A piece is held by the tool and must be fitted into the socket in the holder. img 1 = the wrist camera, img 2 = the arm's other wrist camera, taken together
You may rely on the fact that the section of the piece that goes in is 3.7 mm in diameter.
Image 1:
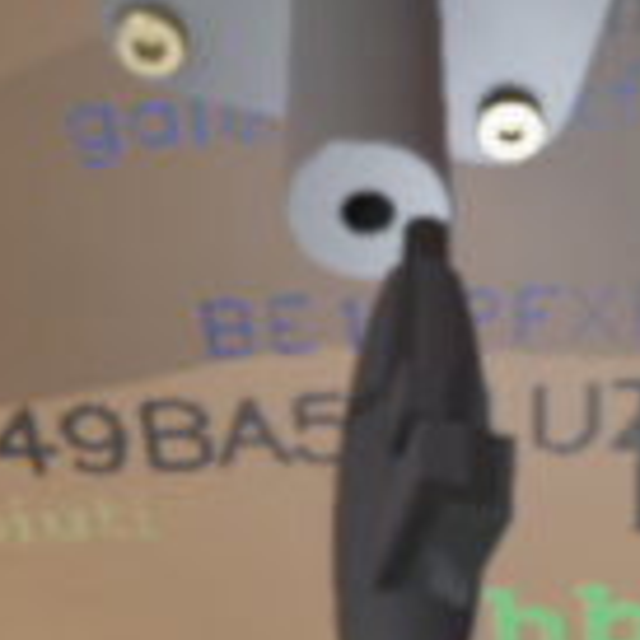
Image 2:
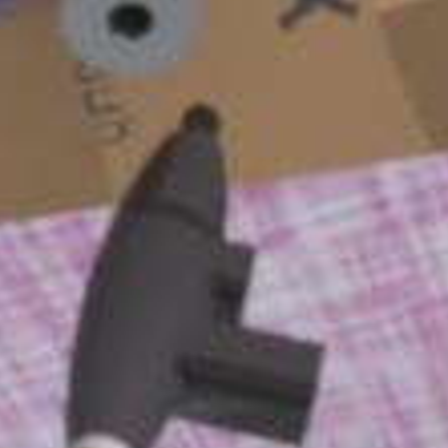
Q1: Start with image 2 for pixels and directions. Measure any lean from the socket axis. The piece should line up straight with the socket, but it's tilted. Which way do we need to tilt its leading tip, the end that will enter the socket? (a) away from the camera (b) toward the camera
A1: b
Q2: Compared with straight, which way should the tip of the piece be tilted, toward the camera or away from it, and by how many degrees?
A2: Toward the camera, 2.7°
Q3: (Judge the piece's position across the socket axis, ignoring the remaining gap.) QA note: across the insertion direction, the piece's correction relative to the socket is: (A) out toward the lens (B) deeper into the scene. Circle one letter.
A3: A
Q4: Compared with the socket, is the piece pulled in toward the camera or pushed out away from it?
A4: Pushed out
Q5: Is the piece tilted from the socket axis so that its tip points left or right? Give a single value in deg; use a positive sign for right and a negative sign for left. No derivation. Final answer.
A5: +13.1
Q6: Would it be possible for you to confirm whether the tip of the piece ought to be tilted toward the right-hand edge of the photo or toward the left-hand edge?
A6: It ought to be tilted toward the left-hand edge.
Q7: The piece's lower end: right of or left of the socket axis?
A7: Right
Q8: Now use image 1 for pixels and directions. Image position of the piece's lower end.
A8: [426, 229]
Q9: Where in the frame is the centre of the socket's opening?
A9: [367, 213]
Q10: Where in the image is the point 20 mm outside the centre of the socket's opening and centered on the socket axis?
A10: [369, 377]
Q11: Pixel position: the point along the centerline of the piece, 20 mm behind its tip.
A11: [414, 452]
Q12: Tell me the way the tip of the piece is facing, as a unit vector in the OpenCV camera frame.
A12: [0.01, -0.88, 0.48]
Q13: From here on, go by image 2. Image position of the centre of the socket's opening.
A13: [130, 21]
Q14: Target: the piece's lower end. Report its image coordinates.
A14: [202, 119]
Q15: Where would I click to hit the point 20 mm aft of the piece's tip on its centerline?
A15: [159, 263]
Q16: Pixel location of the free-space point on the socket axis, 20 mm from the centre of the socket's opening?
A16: [135, 162]
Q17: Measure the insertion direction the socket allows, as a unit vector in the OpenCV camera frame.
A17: [-0.05, -0.75, 0.66]
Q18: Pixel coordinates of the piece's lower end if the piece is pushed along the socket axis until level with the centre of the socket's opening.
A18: [197, 50]
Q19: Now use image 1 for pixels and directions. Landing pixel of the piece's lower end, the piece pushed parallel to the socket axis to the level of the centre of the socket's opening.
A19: [423, 150]
